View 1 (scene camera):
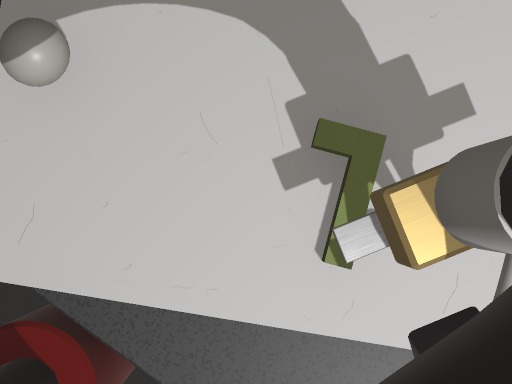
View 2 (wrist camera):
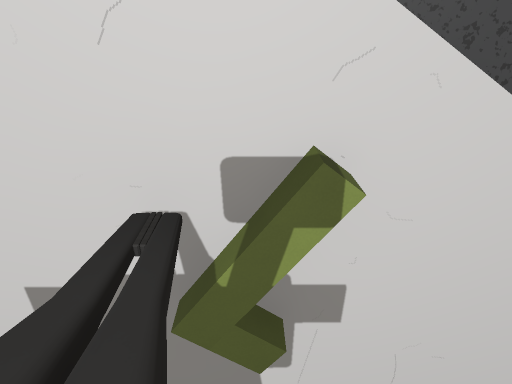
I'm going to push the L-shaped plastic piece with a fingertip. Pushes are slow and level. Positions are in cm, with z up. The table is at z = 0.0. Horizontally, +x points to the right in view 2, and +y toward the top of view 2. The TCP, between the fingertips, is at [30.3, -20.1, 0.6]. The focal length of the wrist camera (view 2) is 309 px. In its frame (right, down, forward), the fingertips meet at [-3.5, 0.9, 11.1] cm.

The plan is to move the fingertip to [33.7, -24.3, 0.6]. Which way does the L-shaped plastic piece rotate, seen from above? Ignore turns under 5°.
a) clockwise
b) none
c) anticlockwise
c
